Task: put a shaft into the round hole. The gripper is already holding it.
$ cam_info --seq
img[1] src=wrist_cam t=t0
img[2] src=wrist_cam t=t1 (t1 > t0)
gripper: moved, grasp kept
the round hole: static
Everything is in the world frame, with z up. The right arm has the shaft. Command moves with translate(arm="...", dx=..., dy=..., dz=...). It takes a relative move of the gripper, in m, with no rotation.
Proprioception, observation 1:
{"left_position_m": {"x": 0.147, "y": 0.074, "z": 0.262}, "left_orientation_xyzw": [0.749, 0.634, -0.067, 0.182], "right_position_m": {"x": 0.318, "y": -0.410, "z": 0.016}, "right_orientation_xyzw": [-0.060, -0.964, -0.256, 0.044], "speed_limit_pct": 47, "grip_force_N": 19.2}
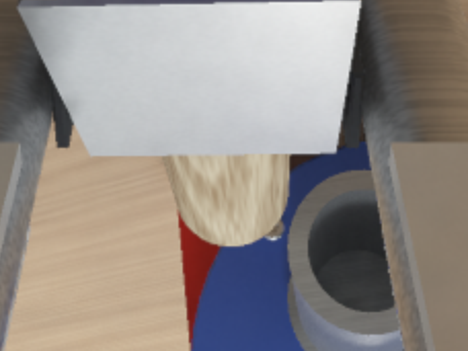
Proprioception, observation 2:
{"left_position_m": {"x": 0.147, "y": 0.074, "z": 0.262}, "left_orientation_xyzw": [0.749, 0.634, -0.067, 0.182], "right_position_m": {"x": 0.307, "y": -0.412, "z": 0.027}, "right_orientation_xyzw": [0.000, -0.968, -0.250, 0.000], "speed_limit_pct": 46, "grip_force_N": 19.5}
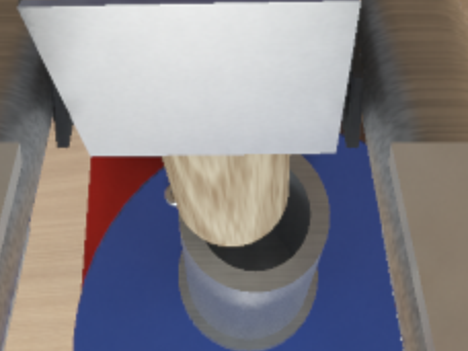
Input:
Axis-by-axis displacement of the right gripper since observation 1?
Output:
{"x": -0.011, "y": -0.002, "z": 0.011}

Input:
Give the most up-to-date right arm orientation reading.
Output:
[0.000, -0.968, -0.250, 0.000]

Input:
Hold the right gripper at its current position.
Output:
translate(arm="right", dx=0.000, dy=0.000, dz=0.000)
